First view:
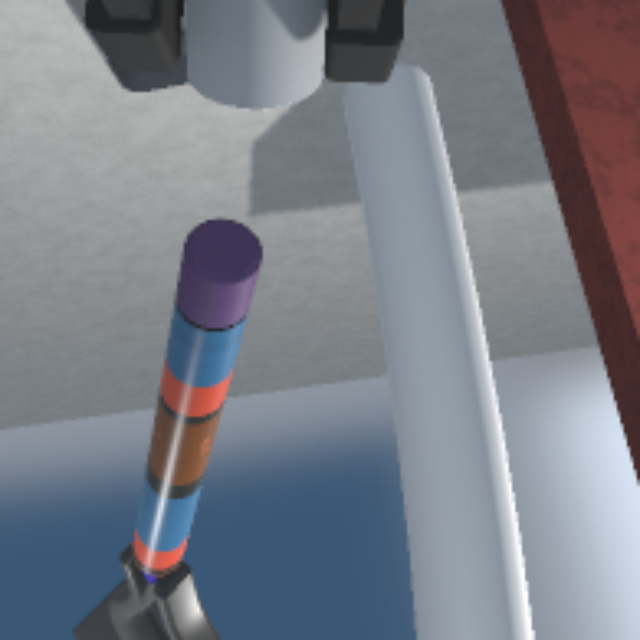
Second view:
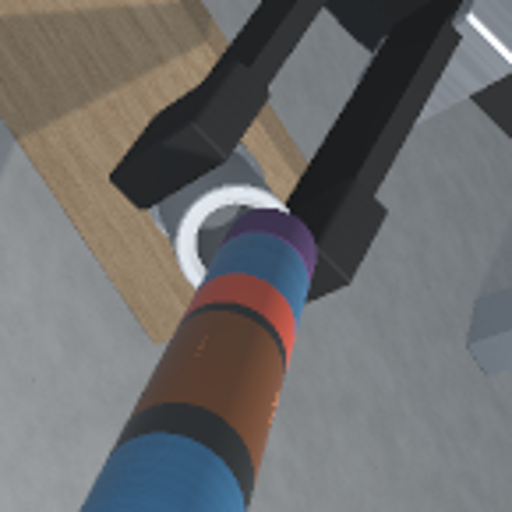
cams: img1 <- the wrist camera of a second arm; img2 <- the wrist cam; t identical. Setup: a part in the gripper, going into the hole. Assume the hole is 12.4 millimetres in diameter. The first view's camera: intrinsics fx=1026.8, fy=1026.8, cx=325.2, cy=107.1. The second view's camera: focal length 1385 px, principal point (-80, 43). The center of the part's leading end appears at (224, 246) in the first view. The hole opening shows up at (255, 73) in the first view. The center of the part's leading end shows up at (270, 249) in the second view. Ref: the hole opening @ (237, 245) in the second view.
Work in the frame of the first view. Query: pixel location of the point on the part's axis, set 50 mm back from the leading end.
(189, 406)
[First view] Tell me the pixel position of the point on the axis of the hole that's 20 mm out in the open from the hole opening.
(254, 188)
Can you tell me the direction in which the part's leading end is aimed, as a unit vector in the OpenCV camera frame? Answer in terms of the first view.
[0.20, -0.68, -0.71]
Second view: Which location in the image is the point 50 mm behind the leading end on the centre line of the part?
(217, 383)
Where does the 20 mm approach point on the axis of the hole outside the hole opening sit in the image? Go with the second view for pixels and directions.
(257, 279)
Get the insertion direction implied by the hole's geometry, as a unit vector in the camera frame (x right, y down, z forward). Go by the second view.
[0.09, -0.09, 0.99]
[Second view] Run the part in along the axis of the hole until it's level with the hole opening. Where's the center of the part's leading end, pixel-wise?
(240, 206)
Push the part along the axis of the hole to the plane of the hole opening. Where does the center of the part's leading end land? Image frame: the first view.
(223, 90)
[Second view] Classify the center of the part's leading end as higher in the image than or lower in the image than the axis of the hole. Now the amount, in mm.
Higher, 6.0 mm
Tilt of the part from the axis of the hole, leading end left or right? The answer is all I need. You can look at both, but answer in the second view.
Right
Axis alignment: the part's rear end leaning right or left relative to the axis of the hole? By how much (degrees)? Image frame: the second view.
Left, 15°
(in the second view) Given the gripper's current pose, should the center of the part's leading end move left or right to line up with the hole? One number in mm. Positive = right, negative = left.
-0.4
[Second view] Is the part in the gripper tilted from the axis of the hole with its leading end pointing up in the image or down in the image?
Up
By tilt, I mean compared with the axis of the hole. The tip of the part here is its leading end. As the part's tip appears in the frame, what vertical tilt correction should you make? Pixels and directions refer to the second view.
Tip tilted down
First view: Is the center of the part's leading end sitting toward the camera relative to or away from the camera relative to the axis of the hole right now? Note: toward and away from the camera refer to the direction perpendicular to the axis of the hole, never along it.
Toward
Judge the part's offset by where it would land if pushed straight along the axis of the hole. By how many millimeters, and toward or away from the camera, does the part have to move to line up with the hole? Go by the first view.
4.2 mm away from the camera.
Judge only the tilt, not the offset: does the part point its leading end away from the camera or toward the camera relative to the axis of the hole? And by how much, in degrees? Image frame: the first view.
Toward, 13°
